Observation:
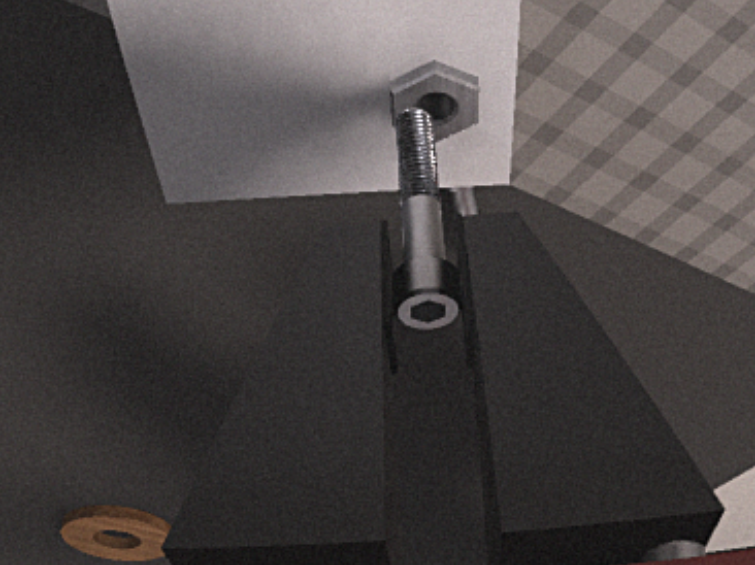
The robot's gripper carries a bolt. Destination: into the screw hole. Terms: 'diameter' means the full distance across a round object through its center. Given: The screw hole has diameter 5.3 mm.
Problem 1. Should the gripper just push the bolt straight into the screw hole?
Not yet. Move the bolt 3 mm right and 1 mm away from the camera. Then slide it straight in.

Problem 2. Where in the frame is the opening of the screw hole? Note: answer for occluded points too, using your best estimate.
[435, 109]

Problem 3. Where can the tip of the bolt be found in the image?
[413, 121]

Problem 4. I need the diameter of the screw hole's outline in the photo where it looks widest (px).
39 px

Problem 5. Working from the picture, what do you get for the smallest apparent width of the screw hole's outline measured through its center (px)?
28 px

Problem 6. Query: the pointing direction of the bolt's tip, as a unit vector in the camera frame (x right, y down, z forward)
[-0.02, -0.77, 0.64]

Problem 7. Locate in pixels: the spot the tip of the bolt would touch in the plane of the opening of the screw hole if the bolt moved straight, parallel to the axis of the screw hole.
[412, 103]
